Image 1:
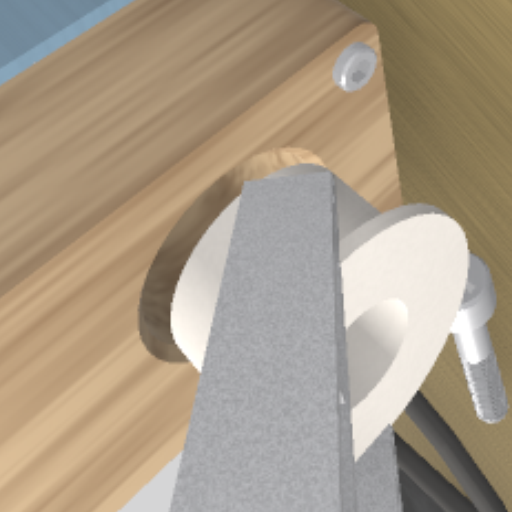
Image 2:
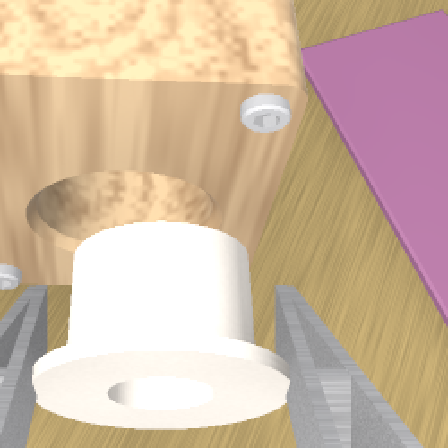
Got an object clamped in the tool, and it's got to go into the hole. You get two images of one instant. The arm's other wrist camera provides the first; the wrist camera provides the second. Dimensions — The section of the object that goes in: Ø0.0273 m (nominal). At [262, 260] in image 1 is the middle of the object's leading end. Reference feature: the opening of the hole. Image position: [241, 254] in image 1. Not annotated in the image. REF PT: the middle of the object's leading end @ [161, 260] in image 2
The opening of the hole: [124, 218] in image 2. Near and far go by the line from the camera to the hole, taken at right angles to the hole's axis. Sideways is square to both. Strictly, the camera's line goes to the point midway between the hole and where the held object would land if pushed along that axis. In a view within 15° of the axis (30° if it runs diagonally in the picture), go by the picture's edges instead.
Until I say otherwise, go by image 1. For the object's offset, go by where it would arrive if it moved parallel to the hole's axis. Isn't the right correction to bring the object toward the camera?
No
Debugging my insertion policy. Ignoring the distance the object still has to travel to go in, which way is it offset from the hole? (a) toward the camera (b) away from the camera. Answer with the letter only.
a
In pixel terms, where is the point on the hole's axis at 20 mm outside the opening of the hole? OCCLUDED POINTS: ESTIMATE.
[342, 356]
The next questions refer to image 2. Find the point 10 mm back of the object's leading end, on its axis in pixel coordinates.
[161, 330]
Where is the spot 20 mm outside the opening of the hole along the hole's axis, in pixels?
[119, 355]
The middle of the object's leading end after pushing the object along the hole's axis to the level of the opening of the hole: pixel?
[161, 218]
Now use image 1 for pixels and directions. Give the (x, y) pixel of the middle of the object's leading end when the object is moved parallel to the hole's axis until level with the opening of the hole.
[231, 229]
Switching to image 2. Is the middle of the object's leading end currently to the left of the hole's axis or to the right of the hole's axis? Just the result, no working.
Right
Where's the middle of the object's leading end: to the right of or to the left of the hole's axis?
Right
